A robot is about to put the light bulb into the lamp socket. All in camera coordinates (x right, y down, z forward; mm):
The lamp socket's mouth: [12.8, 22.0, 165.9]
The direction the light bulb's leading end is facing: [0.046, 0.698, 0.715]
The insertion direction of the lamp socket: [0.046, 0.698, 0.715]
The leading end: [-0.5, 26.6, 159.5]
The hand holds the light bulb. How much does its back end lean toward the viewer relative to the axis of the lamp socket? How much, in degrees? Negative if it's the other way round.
0

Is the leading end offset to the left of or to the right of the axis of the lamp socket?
Left

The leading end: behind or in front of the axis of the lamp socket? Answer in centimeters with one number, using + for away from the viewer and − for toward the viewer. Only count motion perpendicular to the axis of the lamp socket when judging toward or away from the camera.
-0.78
